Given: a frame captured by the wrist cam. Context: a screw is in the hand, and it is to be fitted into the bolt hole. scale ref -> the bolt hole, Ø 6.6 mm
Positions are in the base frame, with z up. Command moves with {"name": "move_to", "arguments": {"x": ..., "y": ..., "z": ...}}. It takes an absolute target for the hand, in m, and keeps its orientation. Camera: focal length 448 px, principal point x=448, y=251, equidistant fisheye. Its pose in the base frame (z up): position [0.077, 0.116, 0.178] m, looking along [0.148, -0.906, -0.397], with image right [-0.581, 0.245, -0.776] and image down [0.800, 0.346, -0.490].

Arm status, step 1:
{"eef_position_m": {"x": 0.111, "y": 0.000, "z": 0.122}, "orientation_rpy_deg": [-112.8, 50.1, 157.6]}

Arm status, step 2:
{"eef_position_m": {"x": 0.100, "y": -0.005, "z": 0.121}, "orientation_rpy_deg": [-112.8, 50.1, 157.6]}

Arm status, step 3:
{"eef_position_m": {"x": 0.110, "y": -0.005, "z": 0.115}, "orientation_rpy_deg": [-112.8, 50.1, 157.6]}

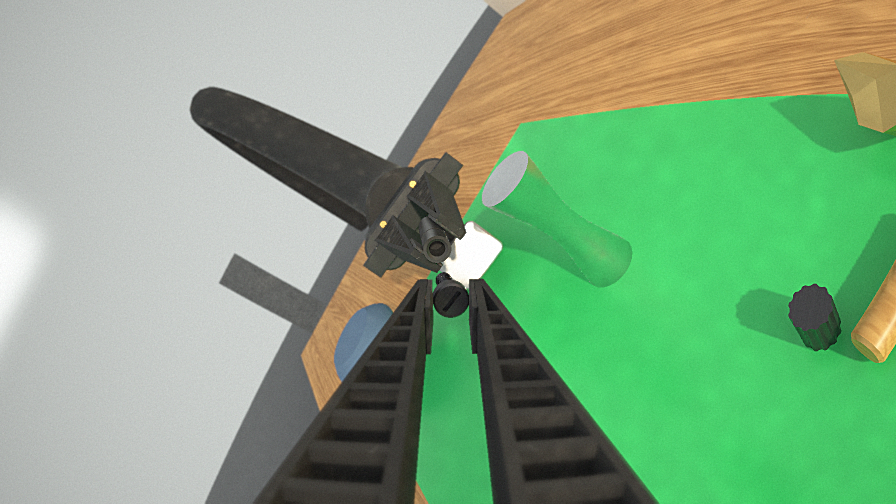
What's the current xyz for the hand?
{"x": 0.110, "y": -0.005, "z": 0.115}
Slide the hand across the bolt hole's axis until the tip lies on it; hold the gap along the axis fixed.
{"name": "move_to", "arguments": {"x": 0.106, "y": -0.005, "z": 0.118}}
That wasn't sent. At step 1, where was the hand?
{"x": 0.111, "y": 0.000, "z": 0.122}
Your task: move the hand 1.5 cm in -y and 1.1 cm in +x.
{"name": "move_to", "arguments": {"x": 0.121, "y": -0.020, "z": 0.115}}
